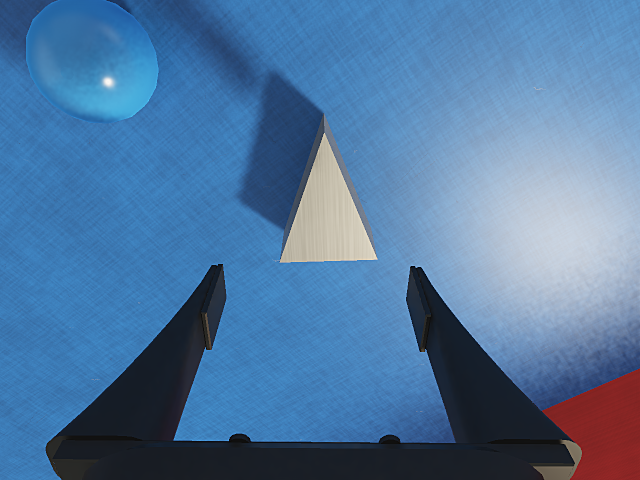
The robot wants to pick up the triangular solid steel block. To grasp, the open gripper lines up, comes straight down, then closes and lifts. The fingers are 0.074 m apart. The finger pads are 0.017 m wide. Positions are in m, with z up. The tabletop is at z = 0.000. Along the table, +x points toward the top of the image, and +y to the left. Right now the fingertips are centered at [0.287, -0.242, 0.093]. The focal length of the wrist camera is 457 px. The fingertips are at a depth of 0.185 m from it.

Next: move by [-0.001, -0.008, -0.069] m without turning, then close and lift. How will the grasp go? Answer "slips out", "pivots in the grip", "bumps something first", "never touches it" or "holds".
holds

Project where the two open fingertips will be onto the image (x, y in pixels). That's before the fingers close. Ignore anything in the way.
[263, 208] and [401, 210]

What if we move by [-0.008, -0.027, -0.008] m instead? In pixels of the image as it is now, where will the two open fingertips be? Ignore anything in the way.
[293, 284] and [465, 286]

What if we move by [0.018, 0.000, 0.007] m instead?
[217, 252] and [415, 254]

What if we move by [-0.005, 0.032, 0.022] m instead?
[128, 326] and [329, 328]

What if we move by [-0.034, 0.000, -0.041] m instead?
[246, 288] and [388, 290]

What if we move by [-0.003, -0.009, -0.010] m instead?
[251, 273] and [424, 275]

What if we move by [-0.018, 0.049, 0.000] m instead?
[114, 315] and [289, 316]

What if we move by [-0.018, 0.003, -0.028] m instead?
[233, 278] and [388, 279]

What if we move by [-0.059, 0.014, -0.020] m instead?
[215, 354] and [361, 355]
